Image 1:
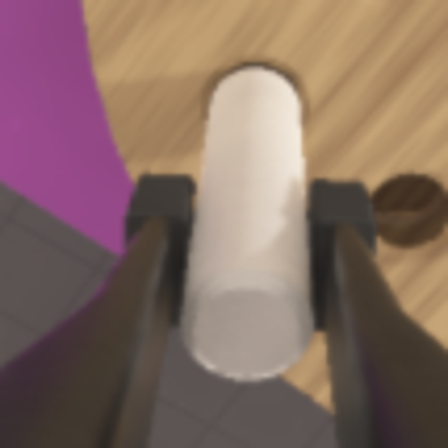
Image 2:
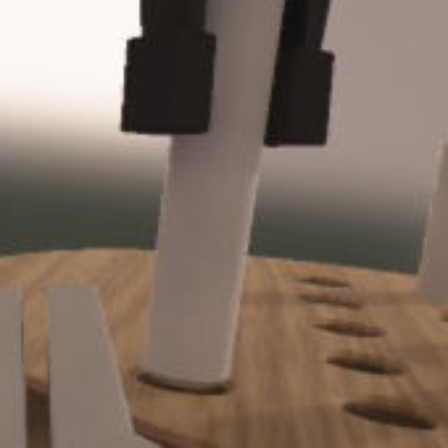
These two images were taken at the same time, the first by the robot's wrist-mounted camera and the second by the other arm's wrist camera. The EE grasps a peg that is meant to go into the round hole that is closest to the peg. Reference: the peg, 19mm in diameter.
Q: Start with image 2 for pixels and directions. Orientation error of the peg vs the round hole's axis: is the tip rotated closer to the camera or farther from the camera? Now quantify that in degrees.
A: 0.0°

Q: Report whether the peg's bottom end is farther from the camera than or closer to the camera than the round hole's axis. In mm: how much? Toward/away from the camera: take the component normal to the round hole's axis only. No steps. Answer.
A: 0.0 mm

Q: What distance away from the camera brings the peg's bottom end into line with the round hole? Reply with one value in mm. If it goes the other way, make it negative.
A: 0.0

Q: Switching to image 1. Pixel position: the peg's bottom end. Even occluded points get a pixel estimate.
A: (254,106)

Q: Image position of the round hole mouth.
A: (254,106)

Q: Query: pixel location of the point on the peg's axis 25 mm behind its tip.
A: (253,153)

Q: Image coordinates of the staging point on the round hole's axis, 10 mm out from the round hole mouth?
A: (254,124)

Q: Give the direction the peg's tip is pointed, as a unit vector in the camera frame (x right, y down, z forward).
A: [0.03, -0.42, 0.91]

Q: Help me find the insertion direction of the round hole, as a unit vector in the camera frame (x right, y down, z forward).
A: [0.03, -0.42, 0.91]

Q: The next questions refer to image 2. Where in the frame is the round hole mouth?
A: (183,378)

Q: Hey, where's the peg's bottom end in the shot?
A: (183,378)

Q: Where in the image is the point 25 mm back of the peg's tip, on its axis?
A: (199,264)

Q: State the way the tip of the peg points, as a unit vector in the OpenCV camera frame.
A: [-0.11, 0.98, 0.18]

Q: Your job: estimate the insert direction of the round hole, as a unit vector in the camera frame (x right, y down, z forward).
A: [-0.11, 0.98, 0.18]

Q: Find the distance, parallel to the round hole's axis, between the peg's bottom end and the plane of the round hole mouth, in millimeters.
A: 0.2 mm

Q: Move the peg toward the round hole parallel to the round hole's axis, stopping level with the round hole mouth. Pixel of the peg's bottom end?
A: (183,378)

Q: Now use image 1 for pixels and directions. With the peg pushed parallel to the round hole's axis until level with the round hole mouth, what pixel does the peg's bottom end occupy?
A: (254,106)
